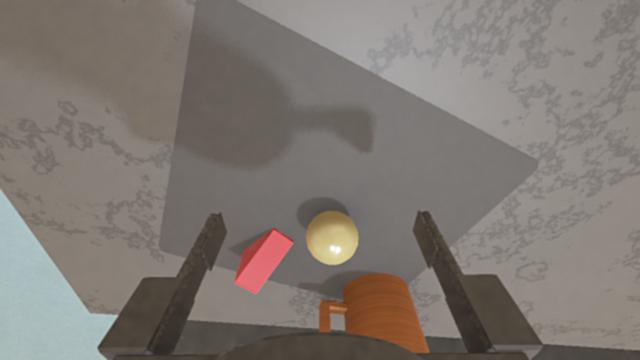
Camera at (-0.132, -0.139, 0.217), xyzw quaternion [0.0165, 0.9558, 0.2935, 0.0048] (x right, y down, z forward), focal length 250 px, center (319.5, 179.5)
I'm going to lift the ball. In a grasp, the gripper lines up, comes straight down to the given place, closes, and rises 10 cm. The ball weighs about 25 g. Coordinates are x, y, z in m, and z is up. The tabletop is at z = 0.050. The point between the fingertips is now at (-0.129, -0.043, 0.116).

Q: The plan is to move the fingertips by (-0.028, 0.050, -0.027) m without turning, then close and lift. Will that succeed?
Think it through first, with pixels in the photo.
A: Open fingertips: (288, 245) and (428, 243)
Their height above the table: 0.038 m
Way in: clear.
The fingers overlap it by 0.005 m from their tips.
They meet a corner or a slope.
That's too steep for friction to hold.
Answer: No.

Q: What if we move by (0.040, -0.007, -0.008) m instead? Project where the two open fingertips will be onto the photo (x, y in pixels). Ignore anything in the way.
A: (156, 205) and (341, 203)

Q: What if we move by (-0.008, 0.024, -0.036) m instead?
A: (259, 212) and (405, 210)
